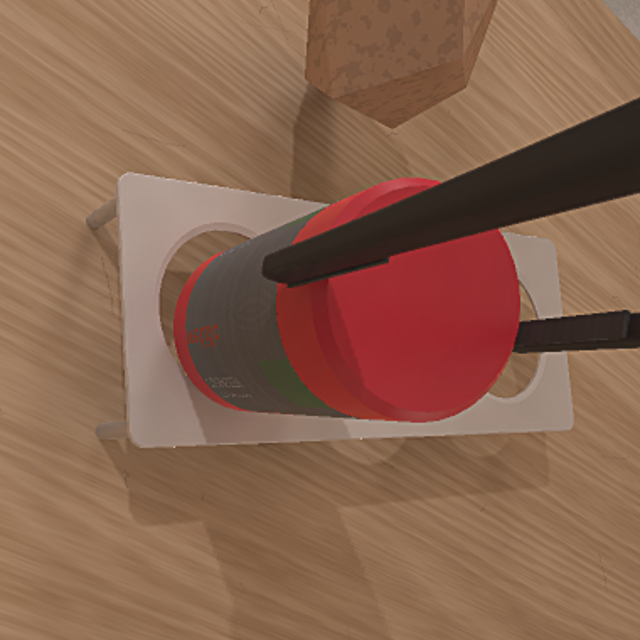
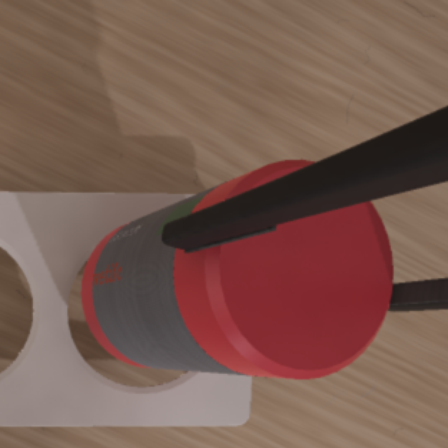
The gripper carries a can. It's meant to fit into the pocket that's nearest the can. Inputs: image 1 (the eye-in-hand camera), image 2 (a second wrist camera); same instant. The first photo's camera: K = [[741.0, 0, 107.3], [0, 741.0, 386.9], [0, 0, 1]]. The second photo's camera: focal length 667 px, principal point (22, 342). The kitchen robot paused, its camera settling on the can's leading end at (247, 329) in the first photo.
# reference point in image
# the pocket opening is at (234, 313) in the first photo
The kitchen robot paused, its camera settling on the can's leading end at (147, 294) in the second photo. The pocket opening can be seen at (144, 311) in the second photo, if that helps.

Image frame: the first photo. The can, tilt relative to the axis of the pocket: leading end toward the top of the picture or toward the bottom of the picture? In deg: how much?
Up, 2°
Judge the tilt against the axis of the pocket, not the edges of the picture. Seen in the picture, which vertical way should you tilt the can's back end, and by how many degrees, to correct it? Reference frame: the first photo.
Up, 2°
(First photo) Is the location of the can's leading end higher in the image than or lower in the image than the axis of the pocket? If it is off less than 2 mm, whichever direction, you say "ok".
Lower
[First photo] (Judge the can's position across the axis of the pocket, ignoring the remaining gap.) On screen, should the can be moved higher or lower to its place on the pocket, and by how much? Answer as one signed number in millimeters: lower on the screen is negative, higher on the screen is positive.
+5.4 mm
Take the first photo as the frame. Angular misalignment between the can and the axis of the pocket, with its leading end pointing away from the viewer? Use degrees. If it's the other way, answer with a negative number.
+14
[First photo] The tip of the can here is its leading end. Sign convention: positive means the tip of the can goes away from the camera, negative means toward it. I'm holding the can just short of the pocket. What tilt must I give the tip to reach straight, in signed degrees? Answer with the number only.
-14
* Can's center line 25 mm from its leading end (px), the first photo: (293, 322)
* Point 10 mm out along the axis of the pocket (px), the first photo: (256, 306)
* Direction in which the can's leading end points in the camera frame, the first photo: [-0.26, 0.00, 0.96]
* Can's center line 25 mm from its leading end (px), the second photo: (188, 287)
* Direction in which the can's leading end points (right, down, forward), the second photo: [-0.26, 0.00, 0.96]
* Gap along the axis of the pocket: 5.1 mm
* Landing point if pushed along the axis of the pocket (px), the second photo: (144, 294)
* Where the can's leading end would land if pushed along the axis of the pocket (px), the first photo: (236, 333)
